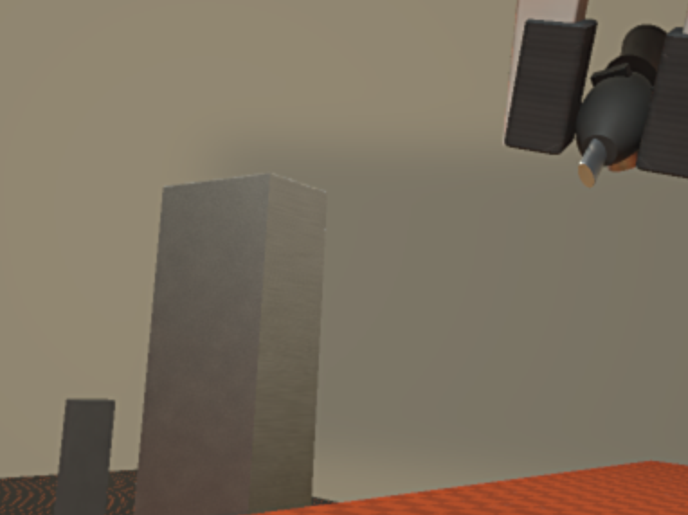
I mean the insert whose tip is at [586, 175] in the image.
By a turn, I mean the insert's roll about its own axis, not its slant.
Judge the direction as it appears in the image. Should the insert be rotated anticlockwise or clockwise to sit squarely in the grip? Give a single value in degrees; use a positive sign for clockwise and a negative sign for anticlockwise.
27
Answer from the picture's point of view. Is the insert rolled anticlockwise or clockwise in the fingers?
Anticlockwise
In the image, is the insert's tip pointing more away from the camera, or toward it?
Toward
